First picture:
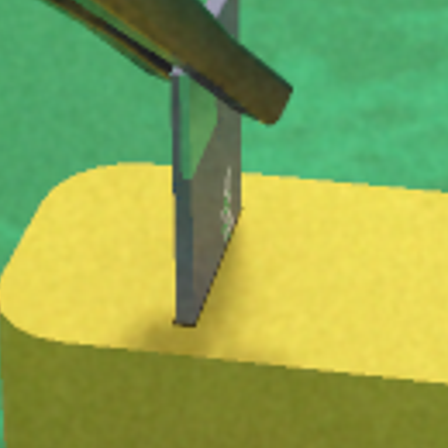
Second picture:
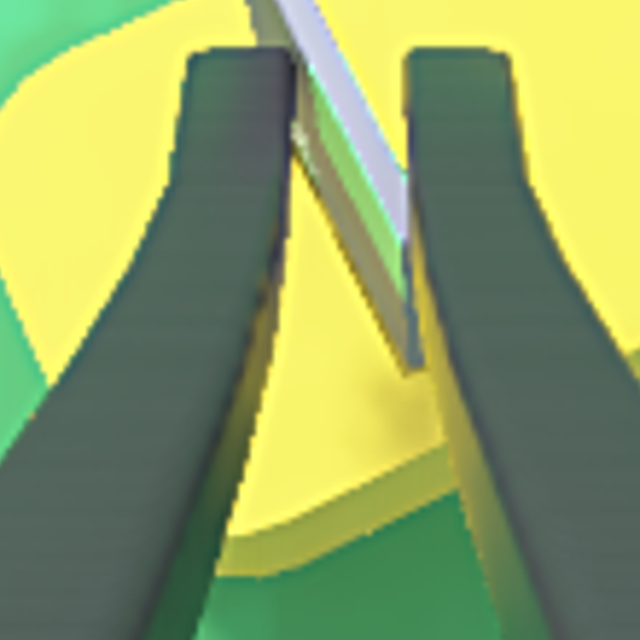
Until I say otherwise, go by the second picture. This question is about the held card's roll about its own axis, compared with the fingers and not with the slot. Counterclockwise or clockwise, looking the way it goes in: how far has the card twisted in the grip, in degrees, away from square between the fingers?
counterclockwise, 26 degrees
